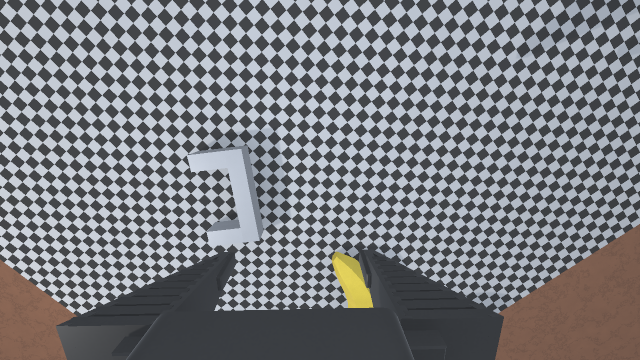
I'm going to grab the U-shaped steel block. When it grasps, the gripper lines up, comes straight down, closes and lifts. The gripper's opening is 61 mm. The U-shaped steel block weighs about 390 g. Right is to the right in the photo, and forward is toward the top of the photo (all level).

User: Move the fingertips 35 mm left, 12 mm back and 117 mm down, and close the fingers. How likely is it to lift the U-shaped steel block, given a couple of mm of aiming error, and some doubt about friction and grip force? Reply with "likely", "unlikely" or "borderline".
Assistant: borderline

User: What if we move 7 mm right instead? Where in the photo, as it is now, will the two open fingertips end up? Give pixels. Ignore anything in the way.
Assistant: [249, 257] and [372, 255]

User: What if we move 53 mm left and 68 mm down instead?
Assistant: [190, 207] and [273, 206]
